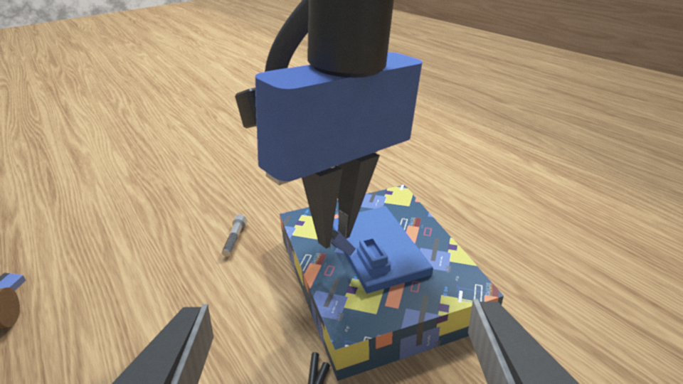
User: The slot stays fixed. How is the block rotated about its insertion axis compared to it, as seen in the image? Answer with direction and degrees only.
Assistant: counterclockwise 22.2 degrees
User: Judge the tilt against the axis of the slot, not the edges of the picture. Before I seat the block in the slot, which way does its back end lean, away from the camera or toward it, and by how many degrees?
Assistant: Toward the camera, by 14.6 degrees.
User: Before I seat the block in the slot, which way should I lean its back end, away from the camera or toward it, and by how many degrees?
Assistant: Away from the camera, by 14.6 degrees.
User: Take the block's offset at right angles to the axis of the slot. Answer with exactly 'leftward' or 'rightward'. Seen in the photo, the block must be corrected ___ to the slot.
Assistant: rightward
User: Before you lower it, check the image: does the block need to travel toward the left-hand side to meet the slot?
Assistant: No
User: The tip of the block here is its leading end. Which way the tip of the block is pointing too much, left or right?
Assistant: It points too much to the right.
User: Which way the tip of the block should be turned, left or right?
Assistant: It should be turned to the left.
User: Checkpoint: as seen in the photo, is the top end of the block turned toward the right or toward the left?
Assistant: left
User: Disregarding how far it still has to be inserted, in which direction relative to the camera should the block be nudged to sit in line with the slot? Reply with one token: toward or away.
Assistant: away
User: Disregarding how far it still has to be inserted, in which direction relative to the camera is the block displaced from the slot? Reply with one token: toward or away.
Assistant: toward
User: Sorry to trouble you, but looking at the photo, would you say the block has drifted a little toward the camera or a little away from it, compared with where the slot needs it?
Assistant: toward
